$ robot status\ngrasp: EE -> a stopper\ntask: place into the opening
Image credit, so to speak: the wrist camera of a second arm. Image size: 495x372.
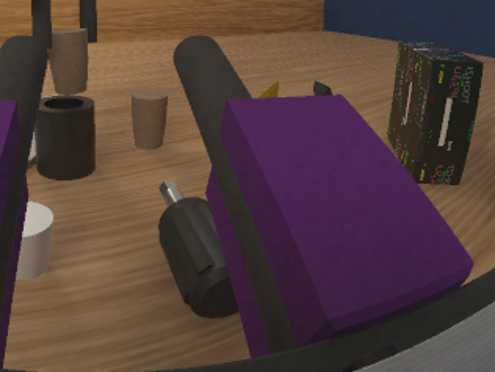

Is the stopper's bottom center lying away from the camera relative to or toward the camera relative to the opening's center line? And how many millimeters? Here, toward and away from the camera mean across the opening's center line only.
Can't tell exactly from this view: probably between 1.0 mm toward and 14.0 mm away. A closer look or another angle would help.
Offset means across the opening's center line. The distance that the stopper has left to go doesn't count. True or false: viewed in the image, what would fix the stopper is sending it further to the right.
False
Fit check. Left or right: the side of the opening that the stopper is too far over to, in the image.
Right
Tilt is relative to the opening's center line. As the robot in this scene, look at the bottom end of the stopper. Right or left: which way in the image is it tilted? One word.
right
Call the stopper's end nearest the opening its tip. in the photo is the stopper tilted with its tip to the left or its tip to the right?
right
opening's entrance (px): [63, 103]
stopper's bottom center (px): [71, 90]
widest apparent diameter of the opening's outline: 40 px
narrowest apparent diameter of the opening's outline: 11 px
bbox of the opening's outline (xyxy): [43, 97, 83, 109]
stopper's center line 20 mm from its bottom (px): [68, 60]
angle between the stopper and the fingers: 3°
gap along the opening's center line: 5.3 mm
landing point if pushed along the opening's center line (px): [71, 98]
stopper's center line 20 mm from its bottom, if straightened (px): [70, 60]
